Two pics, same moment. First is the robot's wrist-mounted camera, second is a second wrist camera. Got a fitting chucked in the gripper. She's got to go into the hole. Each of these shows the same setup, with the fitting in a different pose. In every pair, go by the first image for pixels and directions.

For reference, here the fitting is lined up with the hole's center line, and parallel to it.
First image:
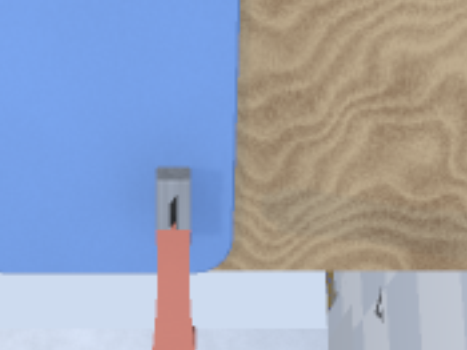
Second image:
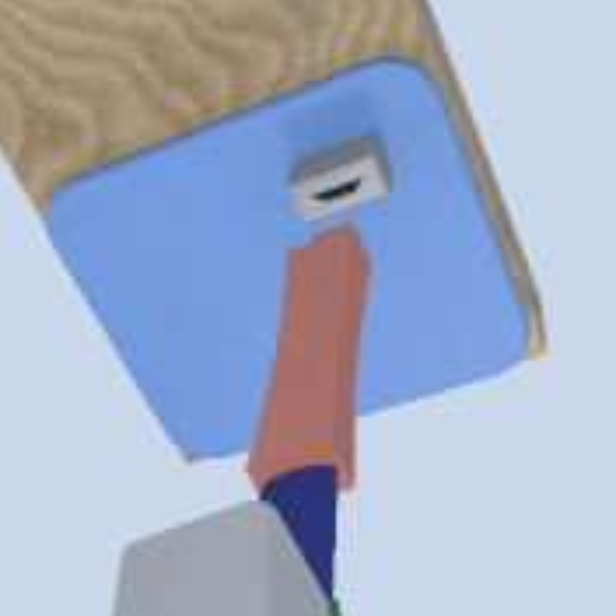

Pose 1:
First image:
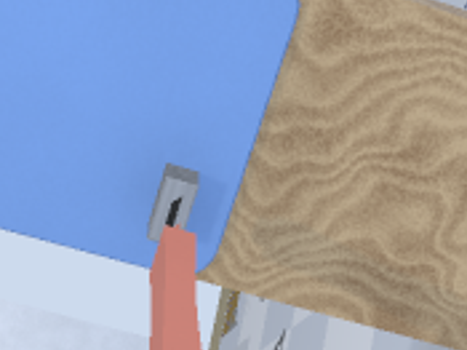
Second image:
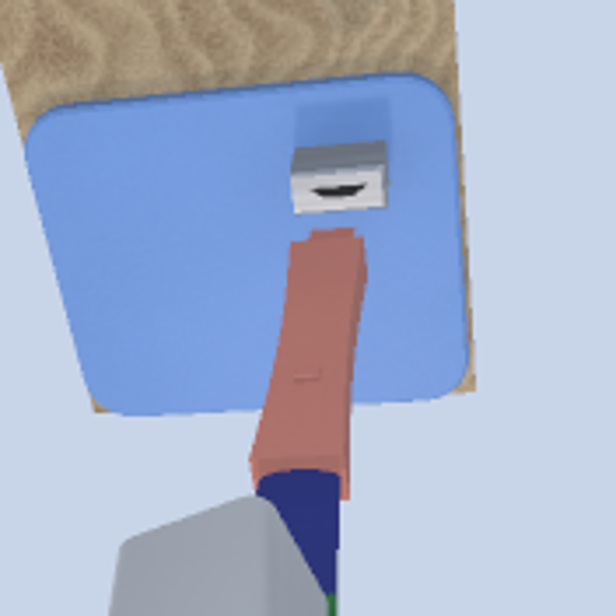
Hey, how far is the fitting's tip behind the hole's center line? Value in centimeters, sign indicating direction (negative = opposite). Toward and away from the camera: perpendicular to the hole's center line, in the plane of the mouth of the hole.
-0.01
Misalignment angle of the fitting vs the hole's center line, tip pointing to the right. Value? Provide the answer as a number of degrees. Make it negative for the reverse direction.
0
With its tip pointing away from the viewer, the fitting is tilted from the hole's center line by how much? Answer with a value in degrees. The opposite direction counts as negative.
0
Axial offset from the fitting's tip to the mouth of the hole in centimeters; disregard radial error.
0.89 cm

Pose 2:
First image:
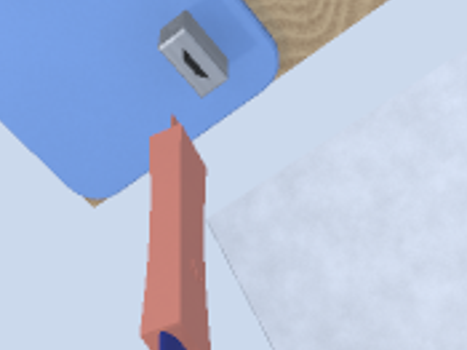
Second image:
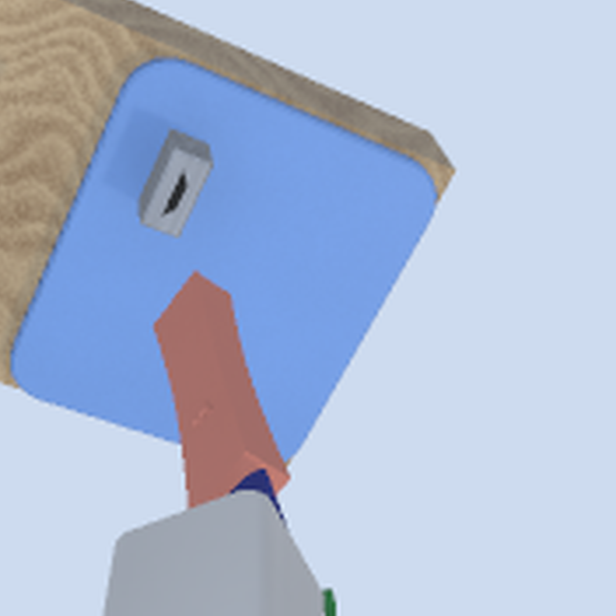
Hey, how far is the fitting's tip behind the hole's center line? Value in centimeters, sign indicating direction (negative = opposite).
-0.11
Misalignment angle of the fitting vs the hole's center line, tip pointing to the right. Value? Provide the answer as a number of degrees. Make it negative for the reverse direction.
-3
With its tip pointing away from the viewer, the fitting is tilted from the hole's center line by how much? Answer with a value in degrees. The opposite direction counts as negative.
-3
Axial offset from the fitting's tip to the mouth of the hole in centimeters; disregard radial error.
1.98 cm

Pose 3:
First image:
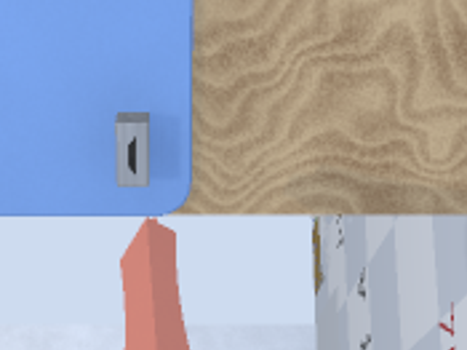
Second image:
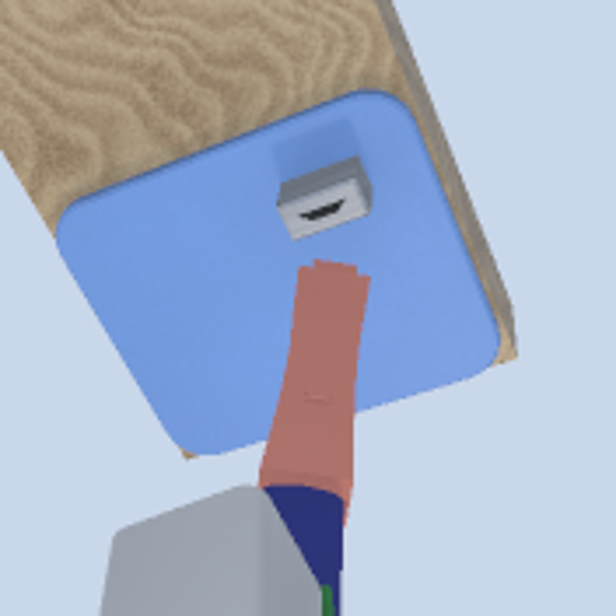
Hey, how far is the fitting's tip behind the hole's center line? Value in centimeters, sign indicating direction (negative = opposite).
0.37
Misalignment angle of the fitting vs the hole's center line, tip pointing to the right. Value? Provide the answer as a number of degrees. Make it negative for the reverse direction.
-3
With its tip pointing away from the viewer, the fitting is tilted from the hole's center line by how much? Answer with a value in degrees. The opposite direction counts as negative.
-1
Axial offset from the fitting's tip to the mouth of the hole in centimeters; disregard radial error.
1.96 cm

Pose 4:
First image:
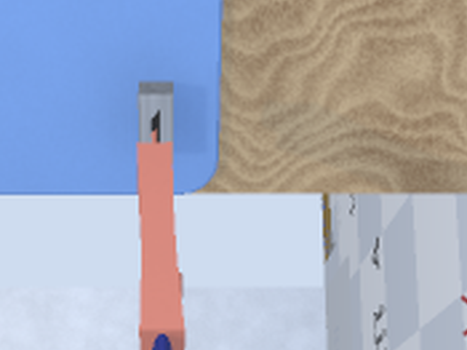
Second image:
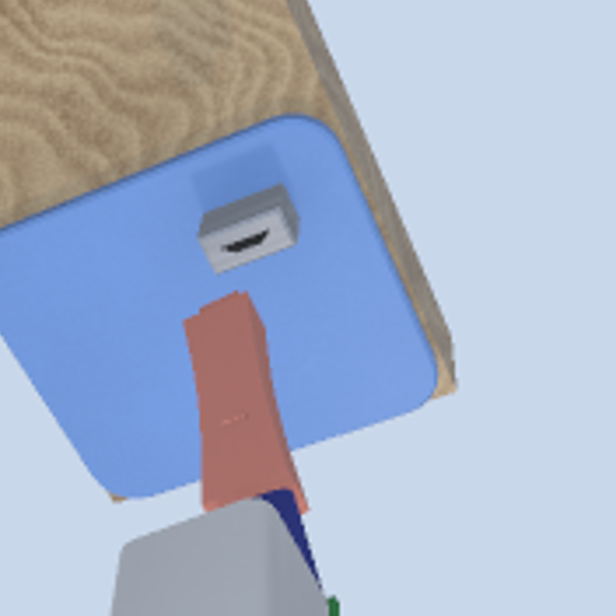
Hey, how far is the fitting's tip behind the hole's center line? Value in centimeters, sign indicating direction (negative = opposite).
-0.21
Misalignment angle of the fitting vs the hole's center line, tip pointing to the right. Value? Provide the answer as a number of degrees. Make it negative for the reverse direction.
-3
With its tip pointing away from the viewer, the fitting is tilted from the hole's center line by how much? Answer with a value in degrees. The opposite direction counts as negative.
-11
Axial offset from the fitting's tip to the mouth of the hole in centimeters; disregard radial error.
1.13 cm

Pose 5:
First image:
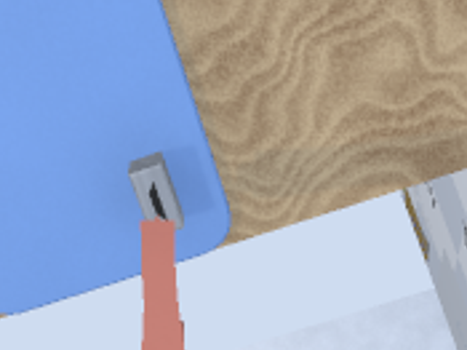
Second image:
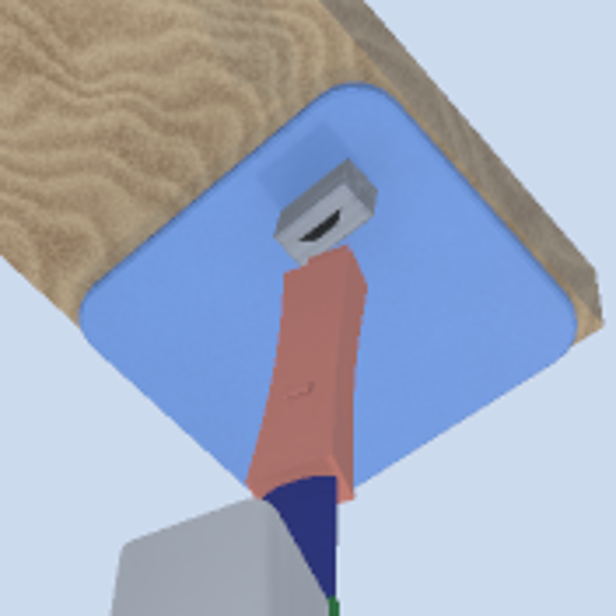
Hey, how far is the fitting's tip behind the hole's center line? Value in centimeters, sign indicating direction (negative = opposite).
0.15
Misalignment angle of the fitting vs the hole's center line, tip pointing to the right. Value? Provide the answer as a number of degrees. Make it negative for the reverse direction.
-1
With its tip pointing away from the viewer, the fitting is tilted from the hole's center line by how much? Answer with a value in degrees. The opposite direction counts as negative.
-3
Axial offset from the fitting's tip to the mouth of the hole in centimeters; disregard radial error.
0.64 cm
